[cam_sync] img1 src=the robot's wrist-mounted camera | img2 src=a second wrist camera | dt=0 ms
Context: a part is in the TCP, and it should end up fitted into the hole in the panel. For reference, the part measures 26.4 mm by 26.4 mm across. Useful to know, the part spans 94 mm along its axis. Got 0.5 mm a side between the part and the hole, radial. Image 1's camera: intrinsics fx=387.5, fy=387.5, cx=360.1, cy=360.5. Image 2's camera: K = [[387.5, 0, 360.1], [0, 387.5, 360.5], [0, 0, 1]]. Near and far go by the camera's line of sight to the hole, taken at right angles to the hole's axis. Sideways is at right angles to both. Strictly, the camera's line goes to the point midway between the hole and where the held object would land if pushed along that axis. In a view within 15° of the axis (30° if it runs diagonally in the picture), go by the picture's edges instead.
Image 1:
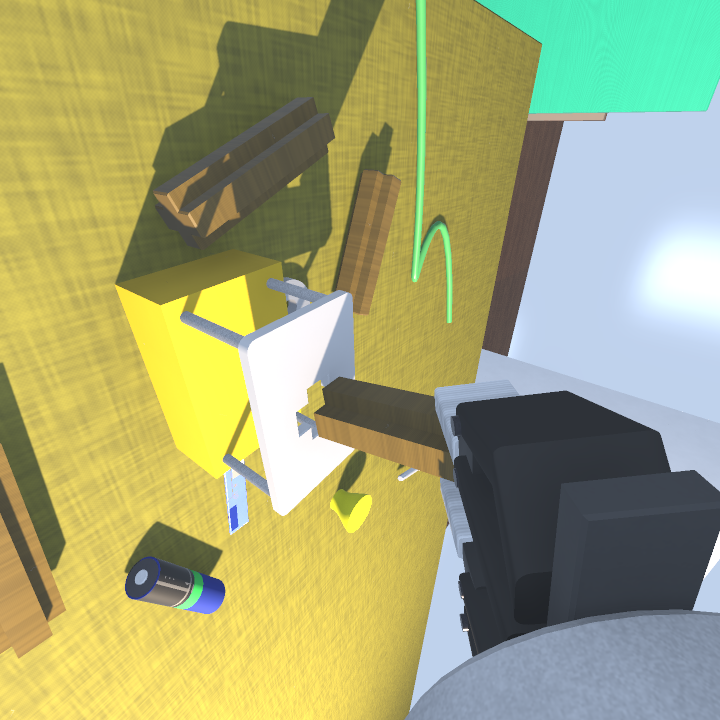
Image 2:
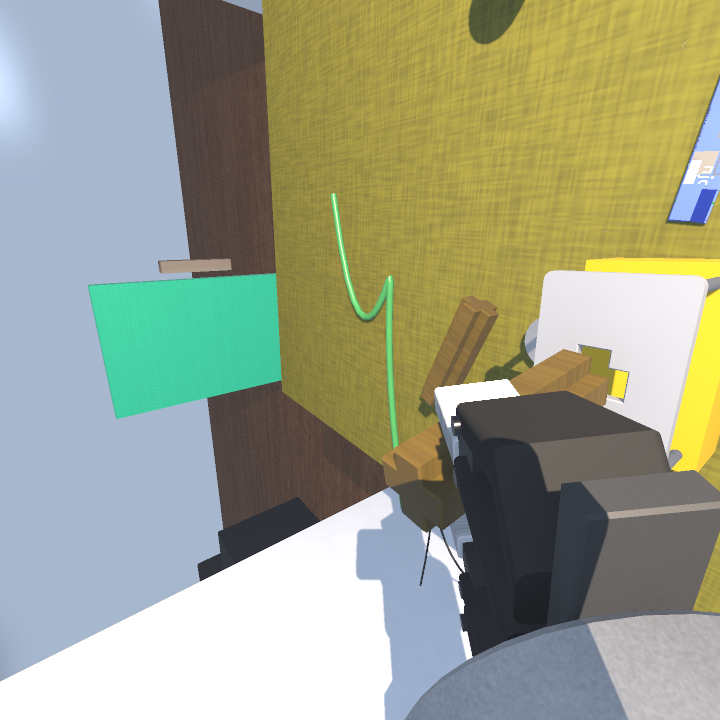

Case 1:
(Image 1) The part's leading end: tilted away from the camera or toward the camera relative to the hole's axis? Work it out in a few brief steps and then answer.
If it were straight, the part would be seen about 58° from end-on
It's seen about 53° from end-on
Its rear end leans 58 - 53 = 5° toward the camera, so its leading end points away from the camera
Answer: away

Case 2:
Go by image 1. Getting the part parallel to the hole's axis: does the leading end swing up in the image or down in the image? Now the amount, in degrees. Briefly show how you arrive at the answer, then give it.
Leading end at (334, 408)
50 mm back along its center line: (440, 437)
If it were straight, that would be at (436, 459)
The difference has a component of 21.2 px up in the image
At about 2.74 px/mm, that's 21.2 / 2.74 = 7.7 mm
Its rear end leans asin(7.7 / 50) = 9° that way, so its leading end points down in the image
Answer: up, 9°

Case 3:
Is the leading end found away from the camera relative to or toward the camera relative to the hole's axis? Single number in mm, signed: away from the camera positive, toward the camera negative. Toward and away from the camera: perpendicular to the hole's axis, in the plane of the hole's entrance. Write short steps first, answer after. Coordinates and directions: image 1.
Image 1: leading end at (334, 408), hole at (320, 407)
Image 2: leading end at (575, 380), hole at (588, 379)
Let g be the gap along the axis, d the offset away from image 1's camera, and s the offset downward in image 1
s ≈ -2.2 mm
In image 1 it looks 5.6 mm out along the axis: 0.83 g + 0.56 d = 5.6
In image 2 it looks -1.9 mm across the axis (down is positive): -1.0 d = -1.9
Solving: g = 5.5 mm, d = 1.9 mm
Answer: 1.9

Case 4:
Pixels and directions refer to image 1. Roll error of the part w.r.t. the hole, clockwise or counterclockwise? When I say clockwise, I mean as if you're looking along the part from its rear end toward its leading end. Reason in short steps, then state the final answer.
Across its leading end, its midline runs from (329, 383) to (338, 431)
Matched to the hole, that would run from (328, 384) to (339, 431)
So it's rolled about 2° clockwise
Answer: clockwise

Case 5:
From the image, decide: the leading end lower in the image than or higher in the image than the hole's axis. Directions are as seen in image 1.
higher

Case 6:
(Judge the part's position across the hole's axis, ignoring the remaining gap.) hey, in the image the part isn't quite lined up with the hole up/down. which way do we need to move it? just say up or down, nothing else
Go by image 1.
down
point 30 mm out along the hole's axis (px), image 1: (376, 435)
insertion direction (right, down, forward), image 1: [-0.79, -0.32, 0.52]
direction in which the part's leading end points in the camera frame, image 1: [-0.81, -0.14, 0.57]
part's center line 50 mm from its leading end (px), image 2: (500, 430)
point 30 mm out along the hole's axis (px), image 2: (552, 396)
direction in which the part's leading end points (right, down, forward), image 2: [0.81, -0.34, 0.48]
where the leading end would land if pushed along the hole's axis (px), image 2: (581, 377)
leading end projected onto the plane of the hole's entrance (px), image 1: (325, 403)

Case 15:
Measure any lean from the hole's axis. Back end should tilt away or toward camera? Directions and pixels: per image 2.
toward

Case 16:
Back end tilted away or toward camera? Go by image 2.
away

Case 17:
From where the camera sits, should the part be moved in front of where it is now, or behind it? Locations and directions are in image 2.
in front

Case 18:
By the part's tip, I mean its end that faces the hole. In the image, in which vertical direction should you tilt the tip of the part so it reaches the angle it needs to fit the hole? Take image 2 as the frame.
Down

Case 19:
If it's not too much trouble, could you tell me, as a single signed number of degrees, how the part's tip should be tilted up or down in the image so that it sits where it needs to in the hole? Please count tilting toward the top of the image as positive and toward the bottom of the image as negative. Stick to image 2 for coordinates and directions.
-6°
